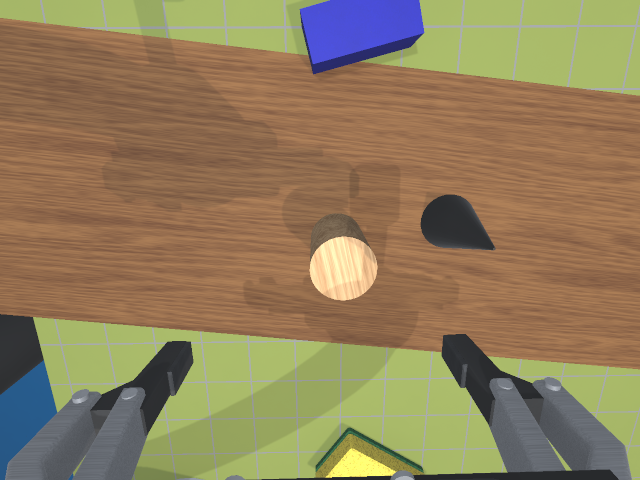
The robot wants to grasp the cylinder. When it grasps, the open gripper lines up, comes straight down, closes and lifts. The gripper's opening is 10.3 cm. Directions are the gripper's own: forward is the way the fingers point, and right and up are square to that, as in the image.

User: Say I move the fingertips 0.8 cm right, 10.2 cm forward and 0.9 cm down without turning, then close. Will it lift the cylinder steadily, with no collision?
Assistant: No.
